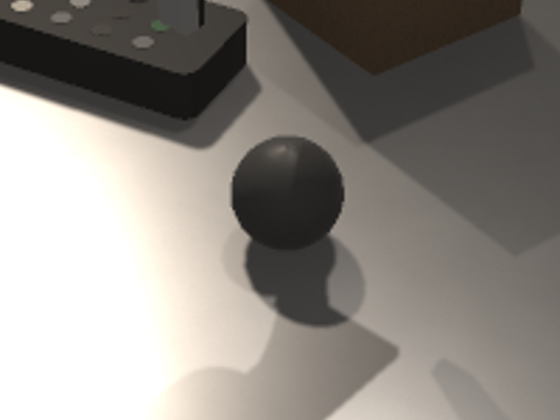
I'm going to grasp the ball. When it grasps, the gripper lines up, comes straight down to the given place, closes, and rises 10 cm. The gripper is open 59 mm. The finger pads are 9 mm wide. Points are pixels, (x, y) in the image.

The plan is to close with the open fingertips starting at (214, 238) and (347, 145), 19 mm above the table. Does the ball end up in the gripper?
Yes
